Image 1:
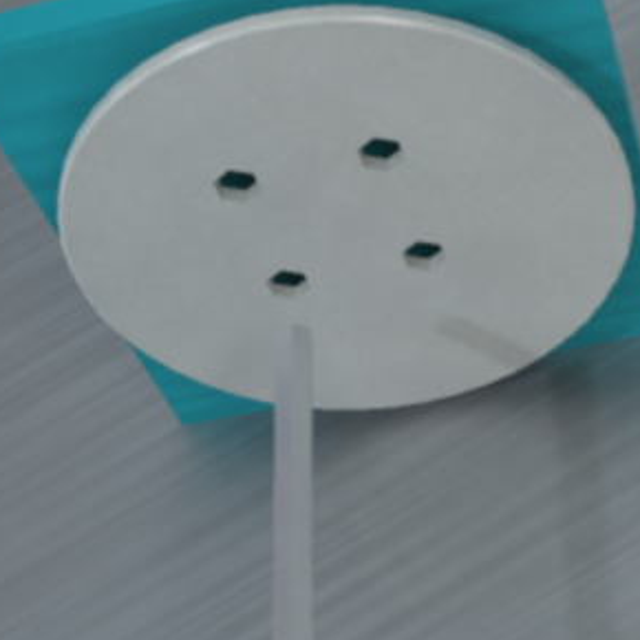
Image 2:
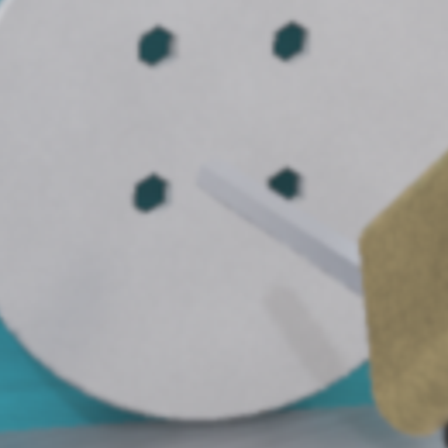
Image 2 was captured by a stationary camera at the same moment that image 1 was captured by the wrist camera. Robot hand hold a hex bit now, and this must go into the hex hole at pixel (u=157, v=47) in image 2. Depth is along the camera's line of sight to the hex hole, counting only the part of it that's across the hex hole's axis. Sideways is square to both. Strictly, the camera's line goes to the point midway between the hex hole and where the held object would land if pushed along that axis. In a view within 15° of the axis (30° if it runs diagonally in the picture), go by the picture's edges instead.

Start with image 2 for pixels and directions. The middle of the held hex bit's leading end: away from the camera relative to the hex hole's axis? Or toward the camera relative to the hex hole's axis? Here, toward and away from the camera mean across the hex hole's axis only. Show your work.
Image 2: tip at (213, 175), hex hole at (157, 47)
Image 1: tip at (294, 333), hex hole at (237, 186)
Let g be the gap along the axis, d the offset away from image 2's camera, and s the offset downward in image 2
s ≈ 7.7 mm
In image 2 it looks 10.3 mm out along the axis: 0.4 g + 0.92 d - 0.03 s = 10.3
In image 1 it looks 13.4 mm out along the axis: 0.72 g + 0.12 d + 0.68 s = 13.4
Solving: g = 10.2 mm, d = 7.0 mm
Final answer: Away

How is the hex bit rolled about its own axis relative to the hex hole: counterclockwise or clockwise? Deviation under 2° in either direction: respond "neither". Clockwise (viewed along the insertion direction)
Clockwise

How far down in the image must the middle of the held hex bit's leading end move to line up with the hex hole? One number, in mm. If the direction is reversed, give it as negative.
-7.7
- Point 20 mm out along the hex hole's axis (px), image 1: (232, 355)
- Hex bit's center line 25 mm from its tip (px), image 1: (293, 559)
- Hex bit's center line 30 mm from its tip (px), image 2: (344, 261)
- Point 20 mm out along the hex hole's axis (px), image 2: (235, 91)
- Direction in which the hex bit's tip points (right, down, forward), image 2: [-0.29, -0.12, 0.95]
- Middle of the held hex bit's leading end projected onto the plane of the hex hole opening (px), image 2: (174, 151)
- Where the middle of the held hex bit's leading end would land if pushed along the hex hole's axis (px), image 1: (294, 252)

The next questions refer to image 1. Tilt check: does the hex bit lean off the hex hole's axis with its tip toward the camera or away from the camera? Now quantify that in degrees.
0°
